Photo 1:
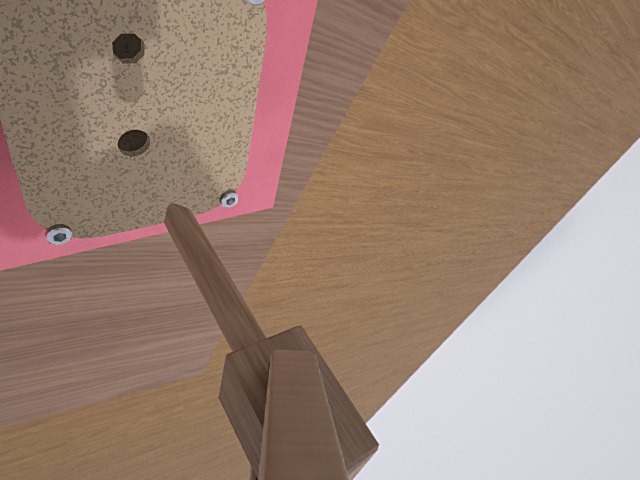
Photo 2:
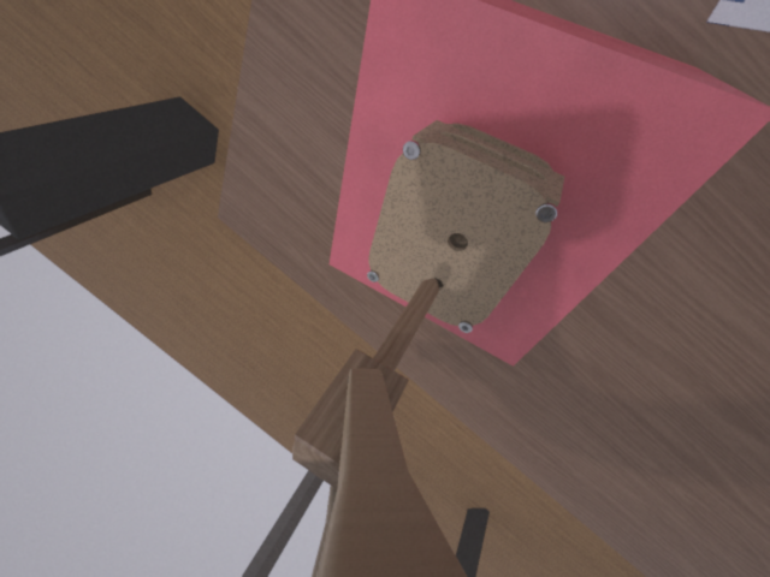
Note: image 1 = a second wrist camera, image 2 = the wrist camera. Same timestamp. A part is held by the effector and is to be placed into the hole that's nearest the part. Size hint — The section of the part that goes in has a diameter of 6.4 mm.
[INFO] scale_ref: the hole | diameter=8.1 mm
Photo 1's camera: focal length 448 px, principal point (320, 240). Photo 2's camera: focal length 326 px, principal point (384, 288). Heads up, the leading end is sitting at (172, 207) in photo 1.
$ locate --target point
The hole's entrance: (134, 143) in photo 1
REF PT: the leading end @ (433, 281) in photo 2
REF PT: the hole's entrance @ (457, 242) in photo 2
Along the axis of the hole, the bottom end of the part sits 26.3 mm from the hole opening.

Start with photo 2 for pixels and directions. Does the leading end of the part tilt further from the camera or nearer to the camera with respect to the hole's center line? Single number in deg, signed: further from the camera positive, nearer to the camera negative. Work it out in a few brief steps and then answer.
Leading end at (433, 281)
50 mm back along its center line: (360, 403)
If it were straight, that would be at (359, 403)
The difference has a component of 0.2 px nearer to the camera
At about 1.93 px/mm, that's 0.2 / 1.93 = 0.1 mm
Its back end leans asin(0.1 / 50) = 0° that way
So: 0
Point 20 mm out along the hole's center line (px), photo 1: (161, 192)
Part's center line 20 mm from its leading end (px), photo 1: (208, 270)
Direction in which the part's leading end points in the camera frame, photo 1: [-0.53, -0.68, 0.51]
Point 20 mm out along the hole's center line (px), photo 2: (441, 270)
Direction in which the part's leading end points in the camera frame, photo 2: [0.44, -0.58, 0.69]
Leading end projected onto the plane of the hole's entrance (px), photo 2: (456, 243)
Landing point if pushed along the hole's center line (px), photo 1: (134, 141)
